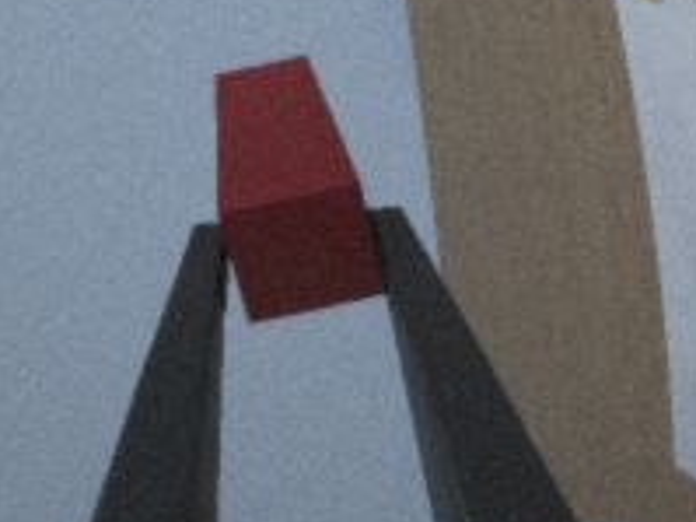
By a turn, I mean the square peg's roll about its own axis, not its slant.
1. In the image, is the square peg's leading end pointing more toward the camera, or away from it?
Away
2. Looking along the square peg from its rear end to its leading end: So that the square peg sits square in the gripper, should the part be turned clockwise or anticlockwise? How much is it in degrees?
7° clockwise
